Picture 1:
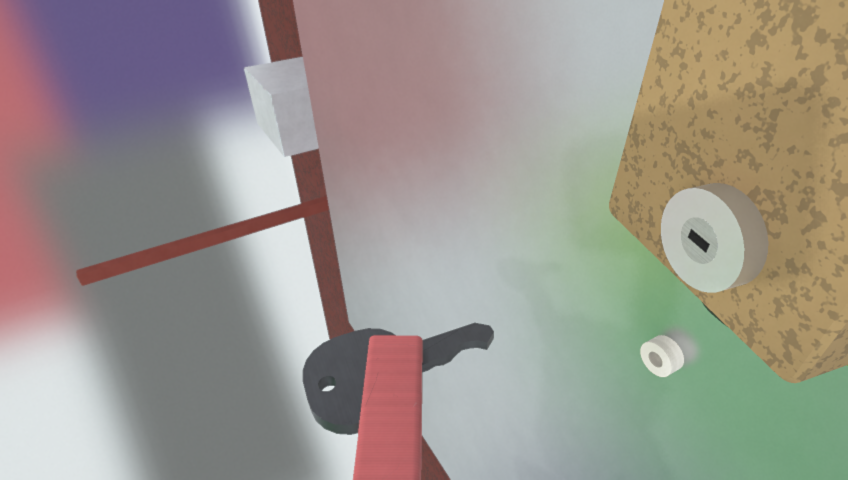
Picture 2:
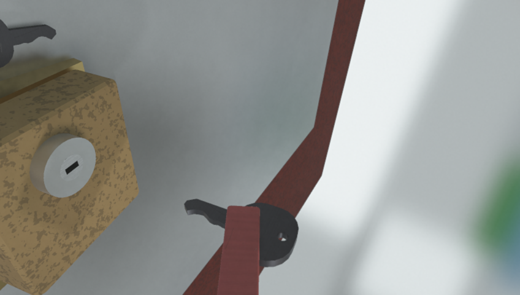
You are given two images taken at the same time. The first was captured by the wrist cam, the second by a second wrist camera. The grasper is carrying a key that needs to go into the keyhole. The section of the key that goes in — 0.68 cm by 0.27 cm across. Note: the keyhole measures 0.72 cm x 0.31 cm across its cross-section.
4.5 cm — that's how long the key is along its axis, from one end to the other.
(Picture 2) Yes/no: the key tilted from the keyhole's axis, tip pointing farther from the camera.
yes
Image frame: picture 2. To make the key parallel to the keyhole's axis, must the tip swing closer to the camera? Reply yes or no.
yes
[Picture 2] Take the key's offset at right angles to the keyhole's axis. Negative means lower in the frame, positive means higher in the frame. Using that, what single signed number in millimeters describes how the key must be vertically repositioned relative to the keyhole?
-0.9 mm
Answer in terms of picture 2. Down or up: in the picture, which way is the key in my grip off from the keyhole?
up
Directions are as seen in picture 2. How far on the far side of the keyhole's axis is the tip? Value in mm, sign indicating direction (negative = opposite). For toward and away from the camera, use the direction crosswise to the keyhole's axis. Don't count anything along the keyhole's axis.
-9.6
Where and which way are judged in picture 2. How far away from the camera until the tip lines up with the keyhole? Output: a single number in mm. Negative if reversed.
+9.6
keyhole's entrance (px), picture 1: (698, 240)
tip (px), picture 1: (492, 332)
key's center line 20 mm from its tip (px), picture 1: (414, 358)
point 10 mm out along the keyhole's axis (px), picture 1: (668, 248)
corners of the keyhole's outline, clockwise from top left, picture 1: (691, 228), (710, 244), (706, 253), (687, 237)
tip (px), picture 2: (185, 204)
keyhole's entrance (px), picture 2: (72, 167)
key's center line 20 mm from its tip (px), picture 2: (231, 220)
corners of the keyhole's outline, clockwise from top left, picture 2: (64, 169), (77, 160), (79, 165), (66, 174)
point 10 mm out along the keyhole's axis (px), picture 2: (89, 173)
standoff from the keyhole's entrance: 62.7 mm
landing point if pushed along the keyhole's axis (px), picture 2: (57, 160)
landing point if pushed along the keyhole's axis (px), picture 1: (701, 274)
